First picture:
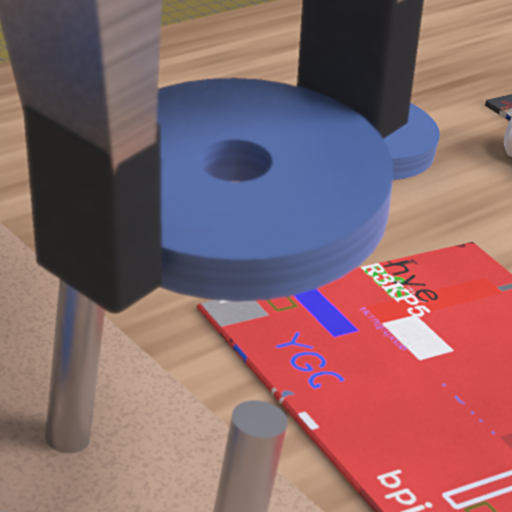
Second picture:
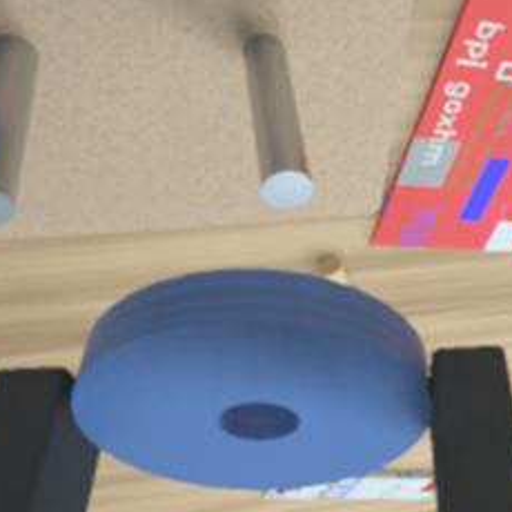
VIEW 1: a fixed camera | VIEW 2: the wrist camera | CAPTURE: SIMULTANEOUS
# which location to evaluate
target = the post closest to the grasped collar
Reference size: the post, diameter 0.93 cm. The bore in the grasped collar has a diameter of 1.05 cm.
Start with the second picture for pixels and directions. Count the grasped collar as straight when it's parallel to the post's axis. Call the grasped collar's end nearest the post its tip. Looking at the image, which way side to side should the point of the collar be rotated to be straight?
Left
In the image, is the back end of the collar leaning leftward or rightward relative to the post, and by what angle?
Leftward, 9.0°
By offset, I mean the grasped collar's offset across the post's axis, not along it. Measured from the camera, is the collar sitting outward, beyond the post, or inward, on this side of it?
Inward
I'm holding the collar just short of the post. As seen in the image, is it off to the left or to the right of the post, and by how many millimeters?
To the left, 7.5 mm
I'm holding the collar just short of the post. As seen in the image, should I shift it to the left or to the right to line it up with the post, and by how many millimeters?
To the right, 7.5 mm
